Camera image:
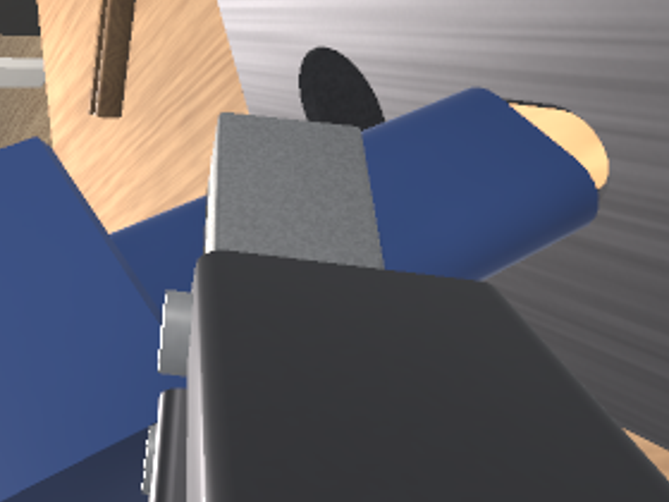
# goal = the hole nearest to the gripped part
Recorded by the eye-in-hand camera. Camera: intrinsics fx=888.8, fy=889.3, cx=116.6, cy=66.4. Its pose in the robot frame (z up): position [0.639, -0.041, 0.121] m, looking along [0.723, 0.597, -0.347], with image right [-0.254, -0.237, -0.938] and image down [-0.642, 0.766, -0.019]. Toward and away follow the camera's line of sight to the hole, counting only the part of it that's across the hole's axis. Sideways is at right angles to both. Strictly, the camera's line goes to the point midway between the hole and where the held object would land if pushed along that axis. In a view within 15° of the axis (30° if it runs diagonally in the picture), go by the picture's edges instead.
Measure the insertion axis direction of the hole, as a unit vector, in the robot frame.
[0.21, -0.28, -0.94]

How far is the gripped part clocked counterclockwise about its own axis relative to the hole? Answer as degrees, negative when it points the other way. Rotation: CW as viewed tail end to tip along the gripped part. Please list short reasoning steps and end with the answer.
Across its tip, its midline runs from (457, 101) to (594, 217)
Matched to the hole, that would run from (454, 145) to (601, 167)
So it's rolled about 36° clockwise
Answer: -36

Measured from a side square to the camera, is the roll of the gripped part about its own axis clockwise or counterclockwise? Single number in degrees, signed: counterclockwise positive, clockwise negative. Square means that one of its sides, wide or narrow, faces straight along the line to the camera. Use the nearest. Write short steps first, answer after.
Across its tip, its midline runs from (457, 101) to (594, 217)
Square to the camera, that would run from (476, 78) to (568, 237)
So it's rolled about 28° counterclockwise
Answer: 28

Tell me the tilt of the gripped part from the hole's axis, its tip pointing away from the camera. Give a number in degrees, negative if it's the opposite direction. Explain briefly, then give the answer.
Tip at (521, 155)
50 mm back along its center line: (131, 335)
If it were straight, that would be at (122, 344)
The difference has a component of 9.8 px toward the camera
At about 2.28 px/mm, that's 9.8 / 2.28 = 4.3 mm
Its tail end leans asin(4.3 / 50) = 5° that way, so its tip points away from the camera
Answer: 5

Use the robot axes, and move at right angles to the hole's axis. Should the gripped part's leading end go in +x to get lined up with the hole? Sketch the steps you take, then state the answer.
Move down in the image ≈ -0.6 mm, along [-0.86, 0.41, -0.31]
Move away from the camera ≈ 1.1 mm, along [0.47, 0.87, -0.15]
x: -0.6 × -0.86 + 1.1 × 0.47 = 1.0 mm
Answer: yes

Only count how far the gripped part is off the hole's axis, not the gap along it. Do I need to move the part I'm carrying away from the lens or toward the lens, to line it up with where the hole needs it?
I need to move it away from the lens.

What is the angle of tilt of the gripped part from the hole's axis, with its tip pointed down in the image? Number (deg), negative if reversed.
1
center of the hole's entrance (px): (524, 147)
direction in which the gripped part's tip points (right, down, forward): [0.88, -0.29, 0.38]
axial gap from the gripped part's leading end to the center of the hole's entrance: 1.8 mm
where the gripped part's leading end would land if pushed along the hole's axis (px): (533, 150)
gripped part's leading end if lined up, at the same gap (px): (512, 153)
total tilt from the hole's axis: 5 degrees
